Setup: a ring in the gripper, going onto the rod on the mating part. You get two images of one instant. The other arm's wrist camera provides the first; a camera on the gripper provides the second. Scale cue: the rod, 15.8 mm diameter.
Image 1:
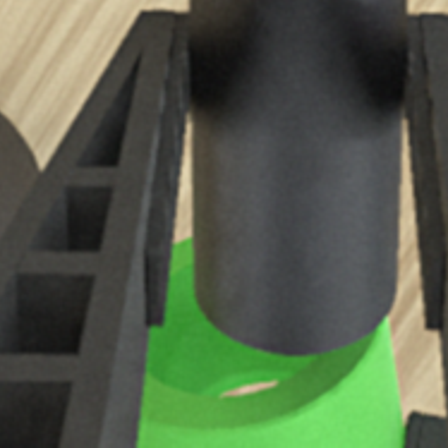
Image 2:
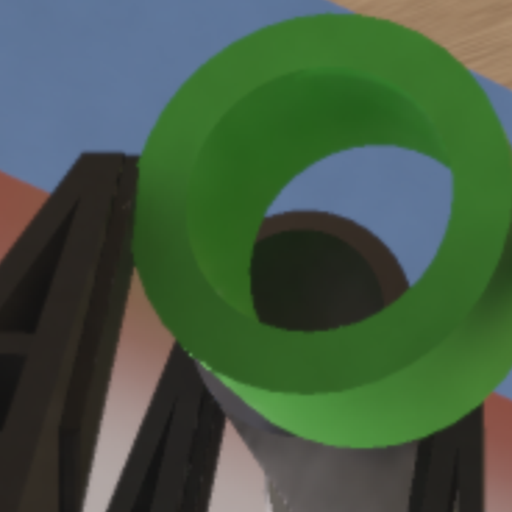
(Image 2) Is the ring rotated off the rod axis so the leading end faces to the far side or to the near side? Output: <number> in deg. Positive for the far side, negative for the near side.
-4
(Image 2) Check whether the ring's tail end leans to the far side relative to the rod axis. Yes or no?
Yes
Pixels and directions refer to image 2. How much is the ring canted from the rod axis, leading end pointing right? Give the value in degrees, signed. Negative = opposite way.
+7
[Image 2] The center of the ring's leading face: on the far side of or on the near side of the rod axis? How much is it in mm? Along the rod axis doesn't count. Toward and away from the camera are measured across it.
0.2 mm to the far side
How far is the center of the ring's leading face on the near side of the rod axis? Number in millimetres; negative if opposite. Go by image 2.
-0.2
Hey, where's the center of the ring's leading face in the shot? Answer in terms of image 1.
[235, 318]
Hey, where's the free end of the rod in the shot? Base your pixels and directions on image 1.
[295, 302]
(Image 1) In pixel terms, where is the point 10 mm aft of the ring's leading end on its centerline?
[254, 414]
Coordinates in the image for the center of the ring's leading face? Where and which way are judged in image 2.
[369, 264]
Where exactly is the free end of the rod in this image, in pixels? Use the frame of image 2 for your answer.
[298, 313]
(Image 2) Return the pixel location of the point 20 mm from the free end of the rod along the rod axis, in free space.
[262, 228]
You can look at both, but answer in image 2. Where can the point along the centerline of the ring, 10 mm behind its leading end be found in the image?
[334, 218]
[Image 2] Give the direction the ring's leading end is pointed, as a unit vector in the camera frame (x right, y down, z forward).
[0.24, 0.48, 0.84]
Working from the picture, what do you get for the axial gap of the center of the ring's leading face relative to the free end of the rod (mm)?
4.2
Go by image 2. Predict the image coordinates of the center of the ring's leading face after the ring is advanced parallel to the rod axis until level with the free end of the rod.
[374, 281]
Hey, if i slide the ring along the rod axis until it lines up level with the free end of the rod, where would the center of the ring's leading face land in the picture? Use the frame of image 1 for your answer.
[235, 276]
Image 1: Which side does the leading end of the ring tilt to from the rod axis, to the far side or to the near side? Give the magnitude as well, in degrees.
0 degrees
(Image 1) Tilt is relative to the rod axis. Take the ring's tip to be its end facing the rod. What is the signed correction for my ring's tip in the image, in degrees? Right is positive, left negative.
8°
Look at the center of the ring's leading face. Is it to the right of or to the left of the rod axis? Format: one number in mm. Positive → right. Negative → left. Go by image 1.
-4.7
